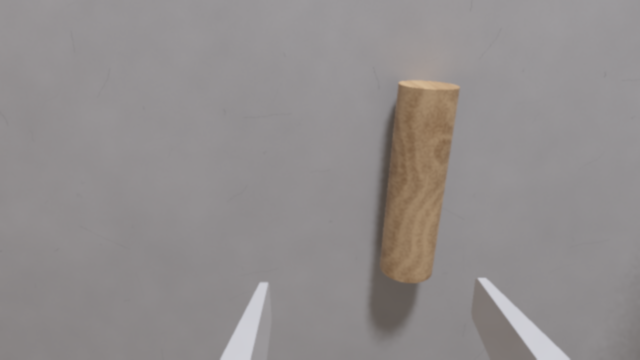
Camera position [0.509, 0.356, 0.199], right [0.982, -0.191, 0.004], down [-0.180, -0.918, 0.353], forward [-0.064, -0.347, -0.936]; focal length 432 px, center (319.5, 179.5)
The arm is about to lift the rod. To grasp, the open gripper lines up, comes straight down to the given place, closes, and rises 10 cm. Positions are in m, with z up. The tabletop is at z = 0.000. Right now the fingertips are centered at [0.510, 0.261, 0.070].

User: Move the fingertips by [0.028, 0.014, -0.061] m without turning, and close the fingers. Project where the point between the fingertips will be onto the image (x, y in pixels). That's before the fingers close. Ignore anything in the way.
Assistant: [411, 184]

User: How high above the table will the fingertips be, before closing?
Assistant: 0.009 m

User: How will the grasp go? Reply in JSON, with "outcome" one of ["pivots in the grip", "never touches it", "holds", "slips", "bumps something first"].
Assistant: {"outcome": "holds"}

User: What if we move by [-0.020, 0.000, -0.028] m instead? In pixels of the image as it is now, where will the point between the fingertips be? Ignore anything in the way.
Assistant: [316, 265]
